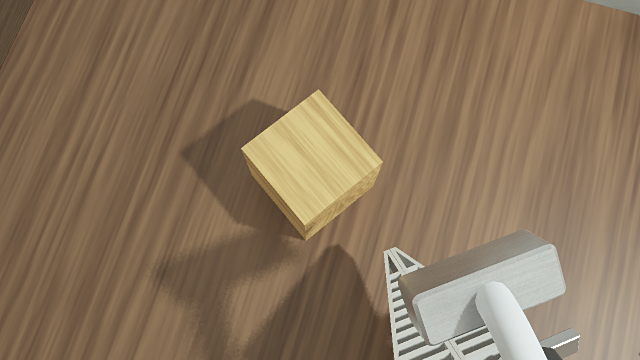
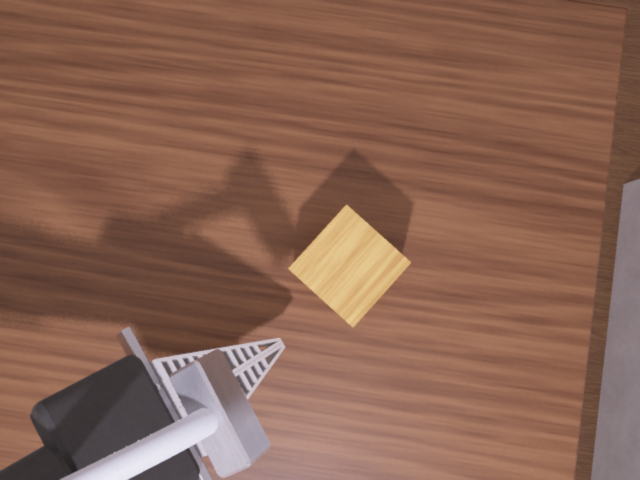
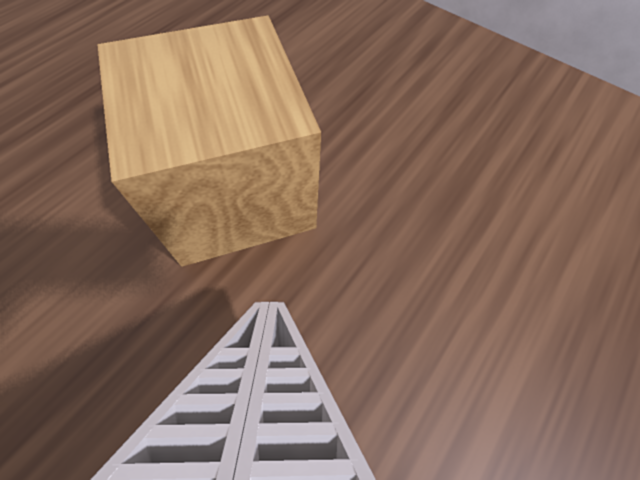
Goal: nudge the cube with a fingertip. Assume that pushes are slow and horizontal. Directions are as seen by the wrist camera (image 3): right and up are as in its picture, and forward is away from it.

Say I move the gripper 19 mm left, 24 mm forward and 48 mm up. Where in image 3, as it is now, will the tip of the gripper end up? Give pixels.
[225, 166]

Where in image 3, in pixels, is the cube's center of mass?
[222, 149]

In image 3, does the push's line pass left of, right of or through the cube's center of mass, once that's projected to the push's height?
Through it

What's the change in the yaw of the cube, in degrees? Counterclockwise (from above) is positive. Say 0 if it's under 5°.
0
